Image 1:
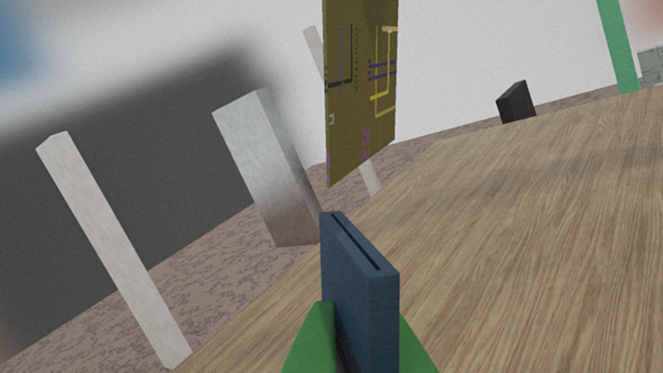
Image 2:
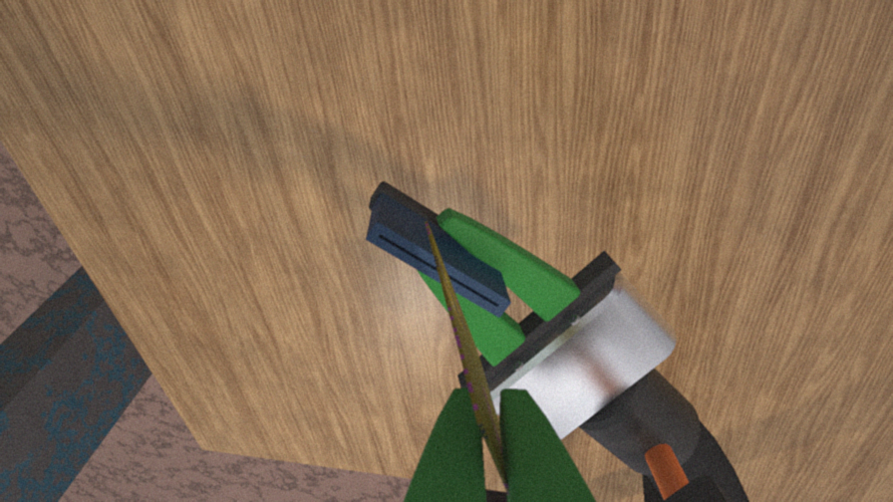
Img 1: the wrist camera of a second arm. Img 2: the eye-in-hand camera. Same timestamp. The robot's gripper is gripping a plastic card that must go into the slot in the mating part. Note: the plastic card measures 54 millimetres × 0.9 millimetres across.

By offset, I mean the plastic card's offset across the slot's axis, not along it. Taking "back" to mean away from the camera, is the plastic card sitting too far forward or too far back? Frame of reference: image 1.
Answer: too far back
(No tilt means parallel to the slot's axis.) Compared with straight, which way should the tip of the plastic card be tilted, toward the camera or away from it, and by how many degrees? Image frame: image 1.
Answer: Toward the camera, 7.6°
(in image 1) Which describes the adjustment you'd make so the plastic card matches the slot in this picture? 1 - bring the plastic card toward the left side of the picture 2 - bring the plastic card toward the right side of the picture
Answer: 1
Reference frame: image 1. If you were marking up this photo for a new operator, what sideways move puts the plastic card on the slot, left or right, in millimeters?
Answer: Left, 5.3 mm
